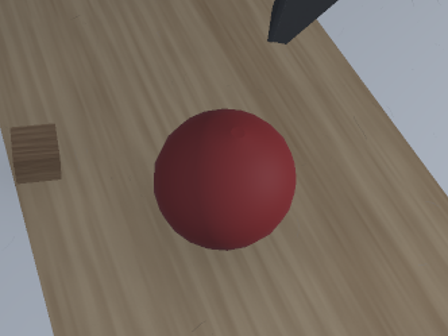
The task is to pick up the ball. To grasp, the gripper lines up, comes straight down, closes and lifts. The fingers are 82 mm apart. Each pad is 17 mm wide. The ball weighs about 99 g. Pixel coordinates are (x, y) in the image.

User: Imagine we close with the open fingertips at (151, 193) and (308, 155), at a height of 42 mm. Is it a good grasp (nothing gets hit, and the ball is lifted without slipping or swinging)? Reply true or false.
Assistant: true
